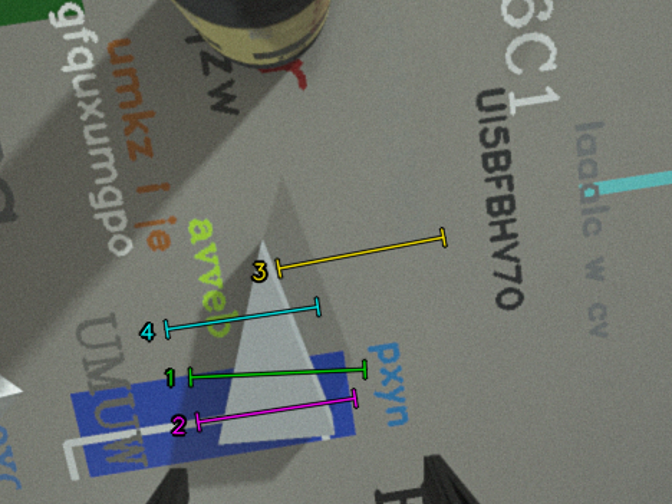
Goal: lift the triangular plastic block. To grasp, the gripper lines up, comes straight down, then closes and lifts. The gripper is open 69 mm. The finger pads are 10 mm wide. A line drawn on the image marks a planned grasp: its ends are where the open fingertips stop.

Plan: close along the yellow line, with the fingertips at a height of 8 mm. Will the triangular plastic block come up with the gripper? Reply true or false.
false
